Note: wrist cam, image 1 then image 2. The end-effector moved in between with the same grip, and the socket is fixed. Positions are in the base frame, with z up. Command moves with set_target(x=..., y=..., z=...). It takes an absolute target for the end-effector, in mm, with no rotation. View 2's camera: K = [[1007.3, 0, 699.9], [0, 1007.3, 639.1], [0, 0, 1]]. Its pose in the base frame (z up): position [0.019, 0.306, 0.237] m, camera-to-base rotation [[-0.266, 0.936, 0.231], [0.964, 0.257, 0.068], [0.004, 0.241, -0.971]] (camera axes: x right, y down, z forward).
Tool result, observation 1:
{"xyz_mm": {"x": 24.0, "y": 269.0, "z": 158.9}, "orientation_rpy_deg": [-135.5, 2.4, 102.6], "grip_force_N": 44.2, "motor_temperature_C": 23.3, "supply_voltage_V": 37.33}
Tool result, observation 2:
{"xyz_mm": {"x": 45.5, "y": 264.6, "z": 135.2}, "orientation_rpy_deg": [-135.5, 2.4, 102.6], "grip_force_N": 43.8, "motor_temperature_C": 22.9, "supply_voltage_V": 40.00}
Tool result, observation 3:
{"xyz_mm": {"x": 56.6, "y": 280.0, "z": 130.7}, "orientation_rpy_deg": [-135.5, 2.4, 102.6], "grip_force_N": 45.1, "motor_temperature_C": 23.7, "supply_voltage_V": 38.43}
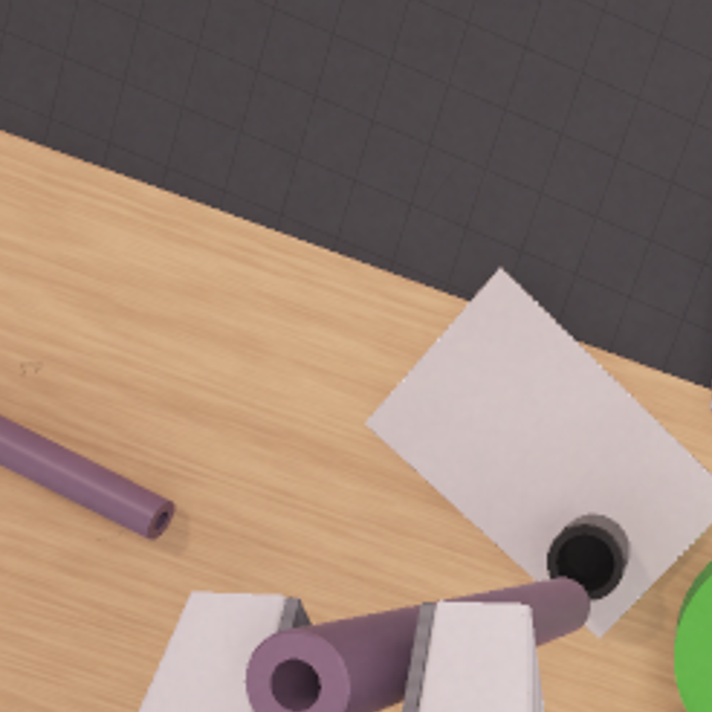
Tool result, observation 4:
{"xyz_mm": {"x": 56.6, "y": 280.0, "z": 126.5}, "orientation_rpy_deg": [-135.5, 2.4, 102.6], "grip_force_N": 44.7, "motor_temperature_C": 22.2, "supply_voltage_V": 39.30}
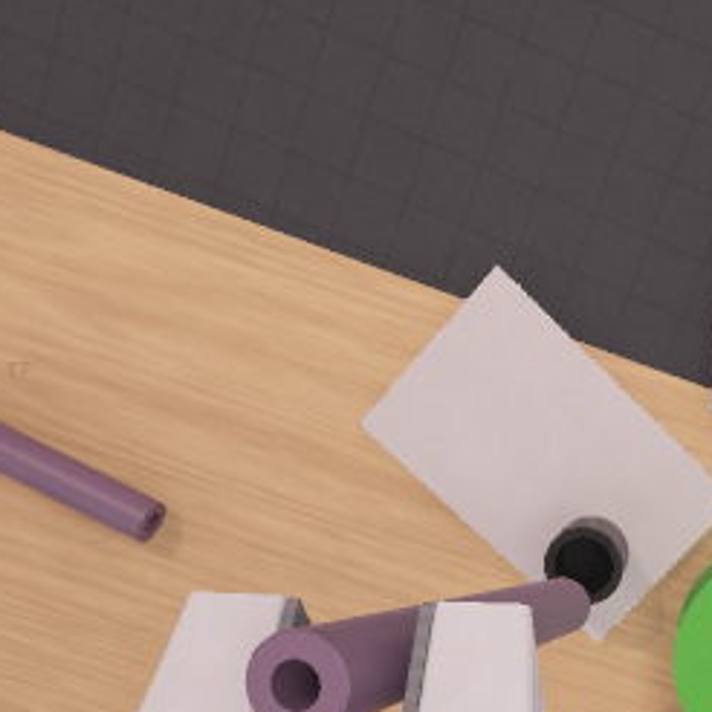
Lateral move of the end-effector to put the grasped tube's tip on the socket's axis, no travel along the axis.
set_target(x=55.3, y=279.8, z=126.5)
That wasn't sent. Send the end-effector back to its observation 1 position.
set_target(x=24.0, y=269.0, z=158.9)
